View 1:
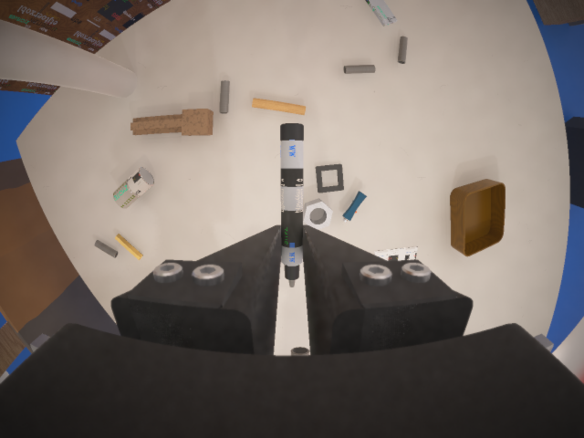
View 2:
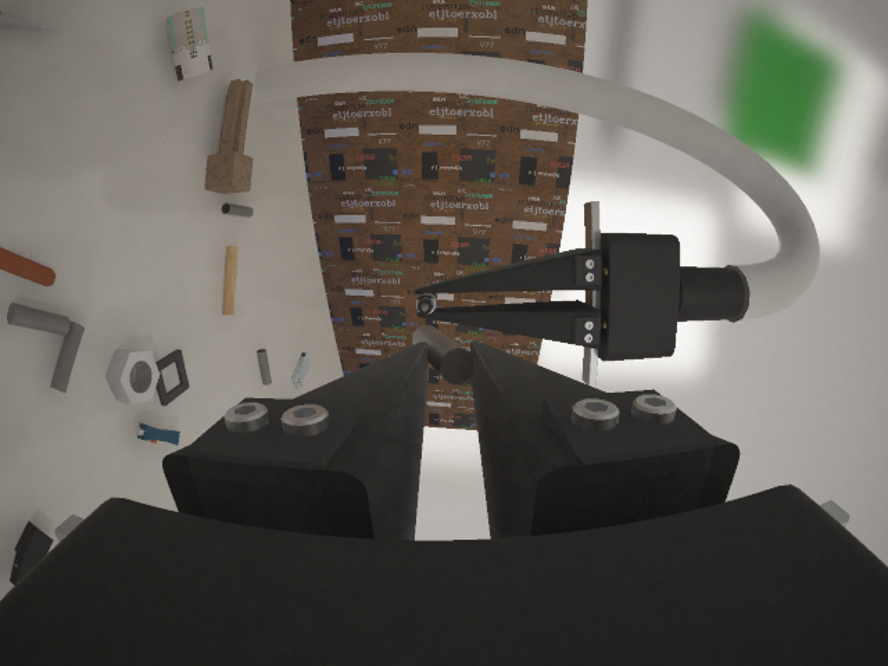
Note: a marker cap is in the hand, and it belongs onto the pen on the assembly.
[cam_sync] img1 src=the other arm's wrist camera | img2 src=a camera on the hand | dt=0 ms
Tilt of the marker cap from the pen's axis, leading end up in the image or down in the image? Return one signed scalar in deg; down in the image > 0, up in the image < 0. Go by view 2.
1.4
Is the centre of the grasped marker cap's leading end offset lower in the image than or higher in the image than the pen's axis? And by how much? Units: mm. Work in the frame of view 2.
Lower, 5.4 mm
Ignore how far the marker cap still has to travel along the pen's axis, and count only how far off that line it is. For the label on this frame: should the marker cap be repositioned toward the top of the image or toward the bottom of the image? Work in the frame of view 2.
Top
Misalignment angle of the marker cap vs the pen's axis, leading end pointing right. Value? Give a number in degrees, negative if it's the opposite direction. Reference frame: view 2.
-16.7
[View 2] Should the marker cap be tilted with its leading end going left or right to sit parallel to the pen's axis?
Right
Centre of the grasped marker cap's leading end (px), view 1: (300, 350)
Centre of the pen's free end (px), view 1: (292, 286)
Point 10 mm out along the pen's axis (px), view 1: (292, 300)
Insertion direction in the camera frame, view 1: [0.00, -0.98, -0.22]
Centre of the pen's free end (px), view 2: (424, 308)
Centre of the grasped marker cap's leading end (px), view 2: (426, 338)
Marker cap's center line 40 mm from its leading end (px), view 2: (453, 362)
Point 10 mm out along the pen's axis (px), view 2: (423, 312)
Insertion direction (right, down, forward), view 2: [0.01, -0.23, 0.97]
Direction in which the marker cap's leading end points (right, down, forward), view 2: [-0.28, -0.19, 0.94]
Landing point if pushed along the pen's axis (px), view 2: (430, 318)
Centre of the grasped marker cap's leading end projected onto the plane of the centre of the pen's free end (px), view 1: (301, 288)
